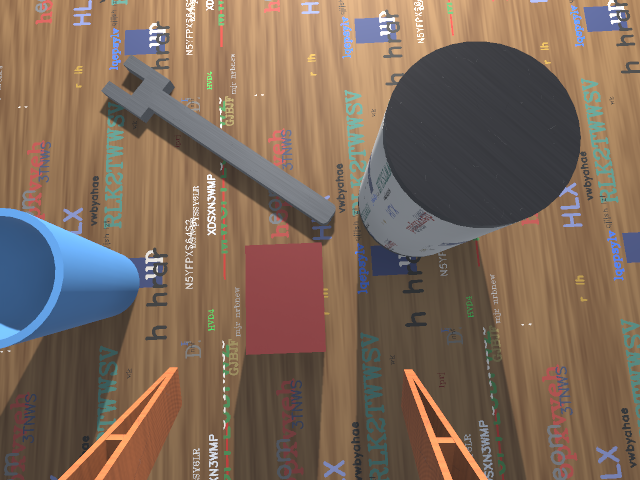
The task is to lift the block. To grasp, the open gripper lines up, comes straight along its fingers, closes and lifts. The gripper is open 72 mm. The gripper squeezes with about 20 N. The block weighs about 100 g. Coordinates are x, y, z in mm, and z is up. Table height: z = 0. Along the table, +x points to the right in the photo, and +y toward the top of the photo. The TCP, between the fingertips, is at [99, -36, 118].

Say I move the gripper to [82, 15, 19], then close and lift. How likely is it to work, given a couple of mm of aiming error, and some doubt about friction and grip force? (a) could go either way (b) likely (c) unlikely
b

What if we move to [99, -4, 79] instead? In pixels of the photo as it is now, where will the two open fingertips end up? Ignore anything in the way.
[216, 289] and [381, 290]

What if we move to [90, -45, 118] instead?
[150, 417] and [375, 419]
